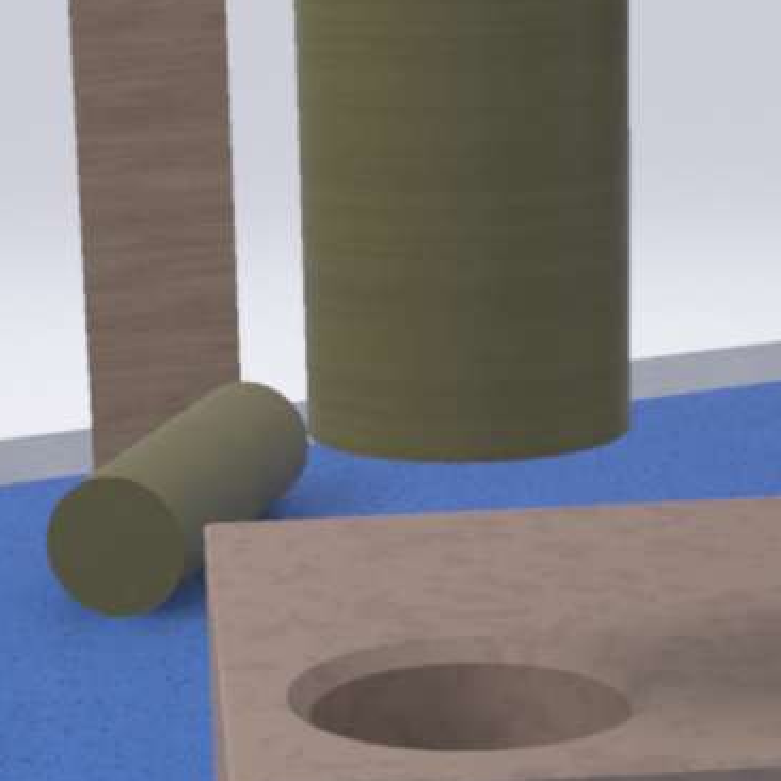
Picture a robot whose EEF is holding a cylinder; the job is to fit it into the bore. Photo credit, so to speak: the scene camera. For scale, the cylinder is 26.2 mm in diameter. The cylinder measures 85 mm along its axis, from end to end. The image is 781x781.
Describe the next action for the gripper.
It's lined up and straight, so guide it straight in.
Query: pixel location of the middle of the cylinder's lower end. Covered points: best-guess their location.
(468, 426)
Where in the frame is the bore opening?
(469, 690)
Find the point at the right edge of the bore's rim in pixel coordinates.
(631, 687)
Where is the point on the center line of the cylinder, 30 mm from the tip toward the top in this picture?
(462, 53)
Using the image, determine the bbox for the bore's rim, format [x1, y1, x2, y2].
[308, 642, 631, 743]
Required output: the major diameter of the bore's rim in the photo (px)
323 px
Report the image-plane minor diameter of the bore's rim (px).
101 px
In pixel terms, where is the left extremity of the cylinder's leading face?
(308, 429)
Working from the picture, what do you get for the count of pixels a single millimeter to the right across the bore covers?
12.0
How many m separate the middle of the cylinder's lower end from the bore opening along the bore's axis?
0.0225 m
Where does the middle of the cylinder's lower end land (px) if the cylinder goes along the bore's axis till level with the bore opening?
(473, 690)
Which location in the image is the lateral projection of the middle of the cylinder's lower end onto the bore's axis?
(464, 426)
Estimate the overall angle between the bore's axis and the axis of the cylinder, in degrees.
0°
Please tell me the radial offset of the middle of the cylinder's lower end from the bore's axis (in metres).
0.0004 m
